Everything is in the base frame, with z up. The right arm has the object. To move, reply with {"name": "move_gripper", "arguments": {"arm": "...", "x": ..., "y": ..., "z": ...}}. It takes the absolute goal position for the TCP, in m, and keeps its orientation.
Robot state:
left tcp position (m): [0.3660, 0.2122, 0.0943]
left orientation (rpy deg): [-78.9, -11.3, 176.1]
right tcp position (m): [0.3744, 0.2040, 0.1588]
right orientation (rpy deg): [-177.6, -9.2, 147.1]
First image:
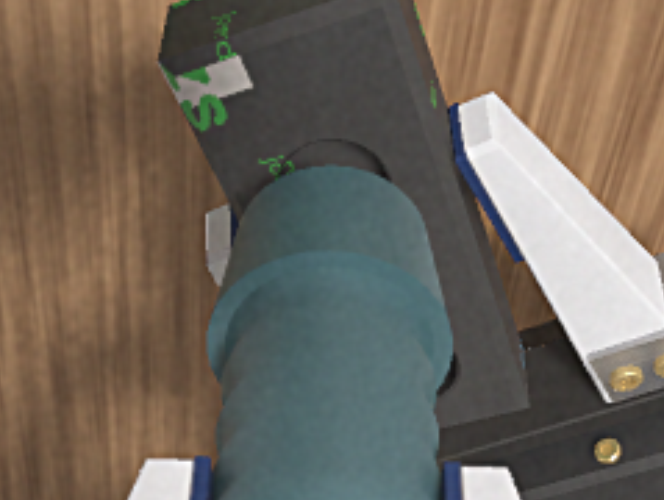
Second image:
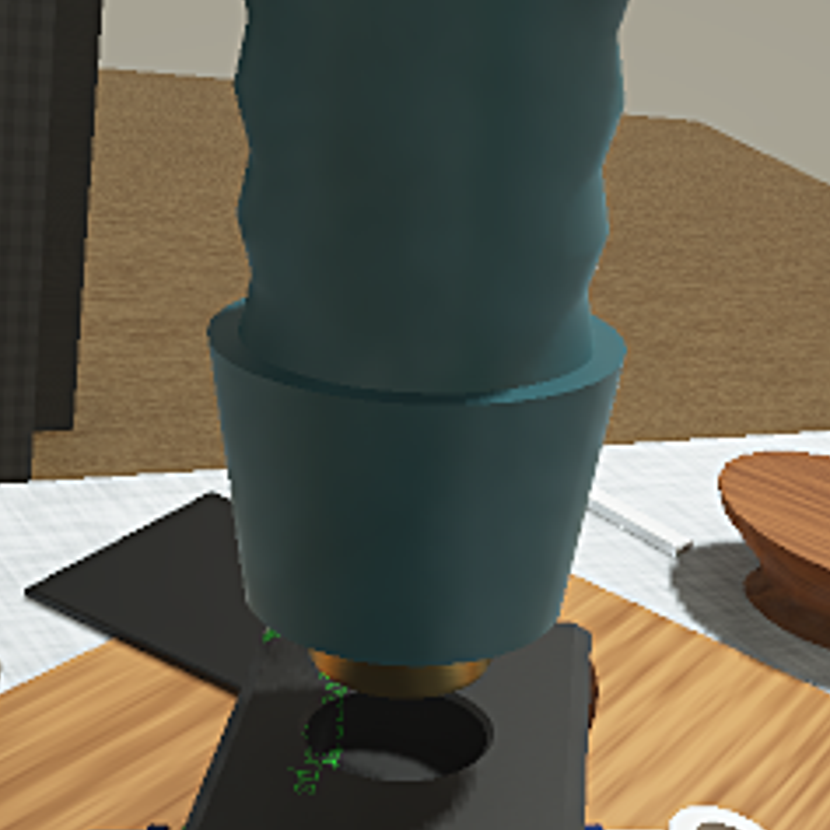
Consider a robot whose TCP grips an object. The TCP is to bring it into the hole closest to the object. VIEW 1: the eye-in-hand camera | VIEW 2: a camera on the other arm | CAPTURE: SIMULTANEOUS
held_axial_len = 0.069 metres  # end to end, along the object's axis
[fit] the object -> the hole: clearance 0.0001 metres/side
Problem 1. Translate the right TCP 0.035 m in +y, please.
{"name": "move_gripper", "arguments": {"arm": "right", "x": 0.3744, "y": 0.2390, "z": 0.1588}}
